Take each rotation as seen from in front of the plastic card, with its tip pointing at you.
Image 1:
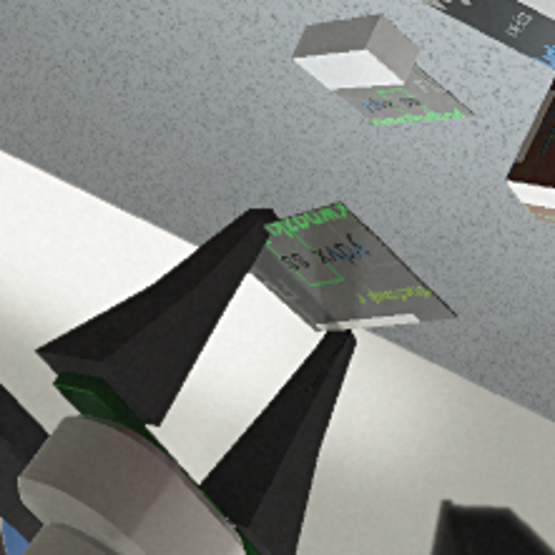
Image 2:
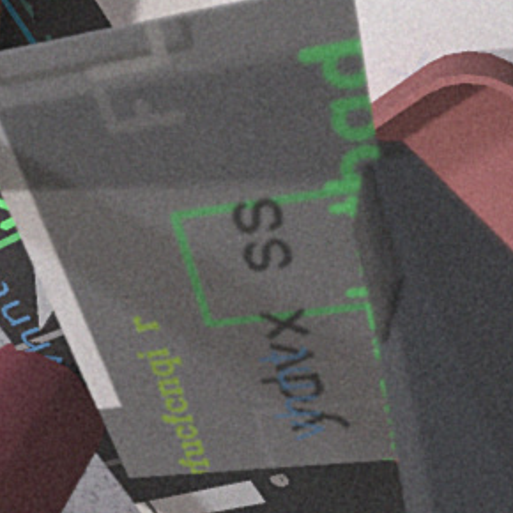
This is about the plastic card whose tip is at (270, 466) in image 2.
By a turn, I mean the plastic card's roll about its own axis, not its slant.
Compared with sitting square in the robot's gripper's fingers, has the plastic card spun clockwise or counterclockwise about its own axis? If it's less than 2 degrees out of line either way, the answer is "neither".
Counterclockwise
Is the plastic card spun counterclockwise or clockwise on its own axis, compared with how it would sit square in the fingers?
Counterclockwise
